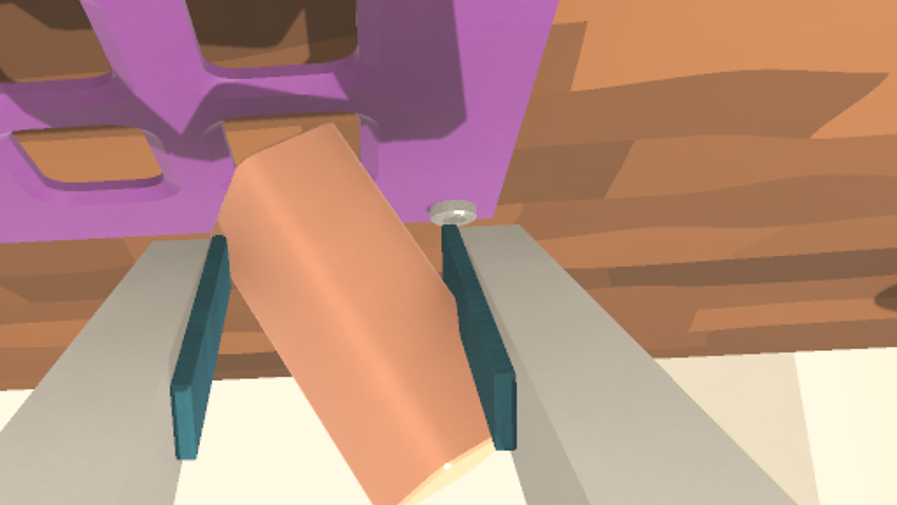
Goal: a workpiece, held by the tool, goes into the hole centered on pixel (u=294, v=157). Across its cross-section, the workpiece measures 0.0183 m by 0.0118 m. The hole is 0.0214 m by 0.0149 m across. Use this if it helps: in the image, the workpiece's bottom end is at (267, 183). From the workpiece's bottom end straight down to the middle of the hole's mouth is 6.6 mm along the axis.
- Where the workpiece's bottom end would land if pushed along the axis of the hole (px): (266, 124)
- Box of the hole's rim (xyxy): [217, 116, 361, 191]
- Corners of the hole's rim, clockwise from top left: (217, 125), (360, 116), (361, 185), (238, 191)
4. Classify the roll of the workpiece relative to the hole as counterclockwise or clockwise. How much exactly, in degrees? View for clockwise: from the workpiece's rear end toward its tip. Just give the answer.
20 degrees clockwise
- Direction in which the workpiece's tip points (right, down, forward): [-0.51, -0.79, 0.34]
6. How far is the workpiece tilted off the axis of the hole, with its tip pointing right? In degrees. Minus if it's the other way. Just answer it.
-30
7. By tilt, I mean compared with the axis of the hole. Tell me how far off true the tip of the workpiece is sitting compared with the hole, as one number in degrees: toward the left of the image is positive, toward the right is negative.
30°
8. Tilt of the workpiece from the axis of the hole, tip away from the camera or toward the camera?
Away
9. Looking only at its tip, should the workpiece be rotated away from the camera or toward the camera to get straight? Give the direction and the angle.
Toward the camera, 3°
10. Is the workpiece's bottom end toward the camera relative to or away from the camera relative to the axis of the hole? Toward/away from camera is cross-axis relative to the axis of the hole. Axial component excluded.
Toward
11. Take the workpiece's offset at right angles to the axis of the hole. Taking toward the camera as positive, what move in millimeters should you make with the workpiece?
-10.1 mm
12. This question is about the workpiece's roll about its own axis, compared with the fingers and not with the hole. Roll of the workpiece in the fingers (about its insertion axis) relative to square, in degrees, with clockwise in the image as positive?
19°
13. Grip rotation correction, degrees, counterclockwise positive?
+19°
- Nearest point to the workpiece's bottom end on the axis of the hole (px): (296, 212)
